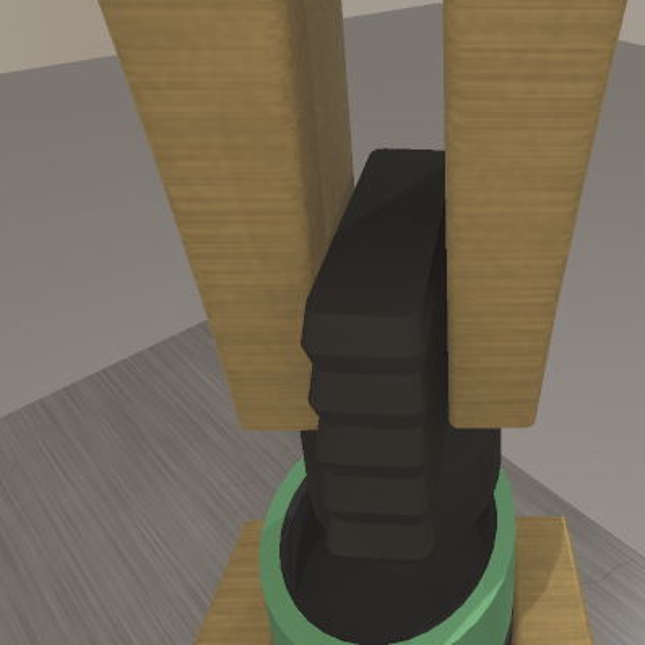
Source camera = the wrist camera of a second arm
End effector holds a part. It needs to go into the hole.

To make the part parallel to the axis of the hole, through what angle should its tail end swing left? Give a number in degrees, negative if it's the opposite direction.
0
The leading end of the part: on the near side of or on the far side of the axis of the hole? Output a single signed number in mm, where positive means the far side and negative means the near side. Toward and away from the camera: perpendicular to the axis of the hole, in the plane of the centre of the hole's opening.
2
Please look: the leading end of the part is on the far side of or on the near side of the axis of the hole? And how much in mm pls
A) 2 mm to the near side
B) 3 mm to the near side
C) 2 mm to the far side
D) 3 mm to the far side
C
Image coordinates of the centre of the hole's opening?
(390, 520)
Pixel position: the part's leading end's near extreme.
(413, 563)
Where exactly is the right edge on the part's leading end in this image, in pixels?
(472, 482)
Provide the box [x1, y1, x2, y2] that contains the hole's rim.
[286, 430, 490, 636]
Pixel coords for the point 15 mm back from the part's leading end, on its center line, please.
(400, 362)
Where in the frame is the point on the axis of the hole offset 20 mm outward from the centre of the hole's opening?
(376, 338)
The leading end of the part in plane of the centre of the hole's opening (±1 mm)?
yes
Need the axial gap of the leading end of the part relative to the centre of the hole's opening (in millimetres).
0 mm
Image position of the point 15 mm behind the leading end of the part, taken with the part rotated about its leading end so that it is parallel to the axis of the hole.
(399, 365)
